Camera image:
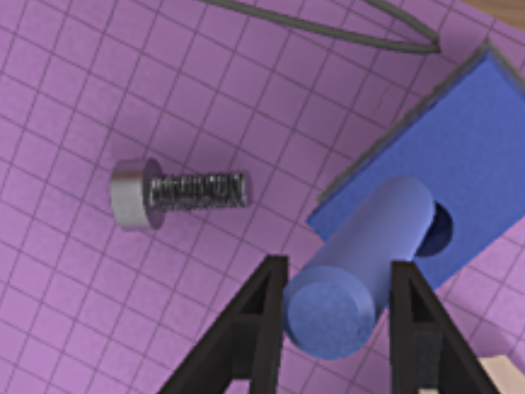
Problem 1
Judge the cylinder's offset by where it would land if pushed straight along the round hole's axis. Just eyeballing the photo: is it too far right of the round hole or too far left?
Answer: It's too far left.
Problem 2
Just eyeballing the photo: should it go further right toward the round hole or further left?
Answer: It should go further right.
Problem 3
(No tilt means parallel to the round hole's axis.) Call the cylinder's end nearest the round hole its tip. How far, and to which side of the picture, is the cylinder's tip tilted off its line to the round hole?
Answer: 3° to the right
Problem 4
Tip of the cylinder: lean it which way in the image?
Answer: Left
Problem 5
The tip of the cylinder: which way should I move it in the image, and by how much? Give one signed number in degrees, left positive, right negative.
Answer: 3°
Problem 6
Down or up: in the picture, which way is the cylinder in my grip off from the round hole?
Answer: up
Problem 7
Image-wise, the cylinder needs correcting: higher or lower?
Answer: Lower
